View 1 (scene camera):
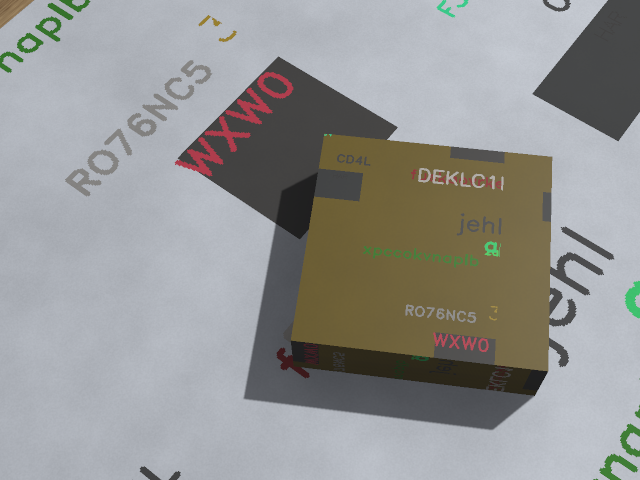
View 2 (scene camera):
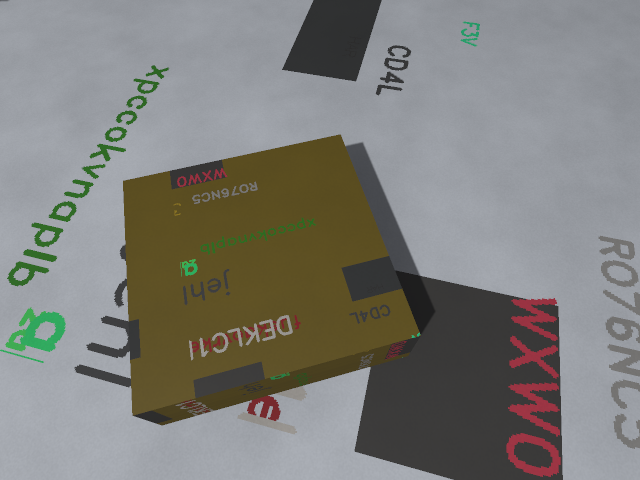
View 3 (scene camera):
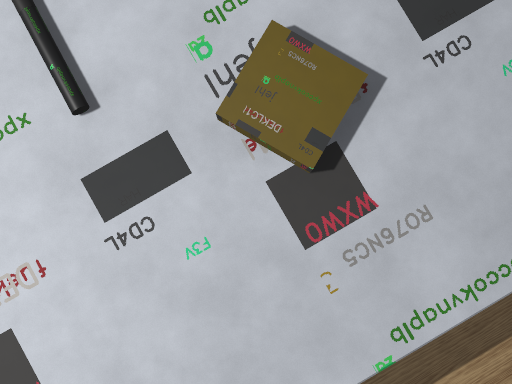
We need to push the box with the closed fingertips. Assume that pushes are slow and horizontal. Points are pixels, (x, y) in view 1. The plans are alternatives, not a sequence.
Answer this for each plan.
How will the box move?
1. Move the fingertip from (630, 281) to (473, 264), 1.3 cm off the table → It slides along with almost no turn.
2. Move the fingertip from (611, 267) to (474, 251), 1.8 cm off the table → It slides along with almost no turn.
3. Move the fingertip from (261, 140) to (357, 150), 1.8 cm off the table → It slides, and turns clockwise by about 15° (seen from above).
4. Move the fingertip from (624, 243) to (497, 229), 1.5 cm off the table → It slides, and turns counterclockwise by about 10° (seen from above).
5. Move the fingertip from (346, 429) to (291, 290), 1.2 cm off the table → It slides, and turns clockwise by about 30° (seen from above).
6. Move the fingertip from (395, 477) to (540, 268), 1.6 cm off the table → It slides, and turns counterclockwise by about 40° (seen from above).
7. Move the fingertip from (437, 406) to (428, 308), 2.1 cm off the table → It slides along with almost no turn.
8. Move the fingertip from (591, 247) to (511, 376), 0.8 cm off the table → It slides, and turns clockwise by about 20° (seen from above).
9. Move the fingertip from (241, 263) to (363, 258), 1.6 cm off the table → It slides along with almost no turn.
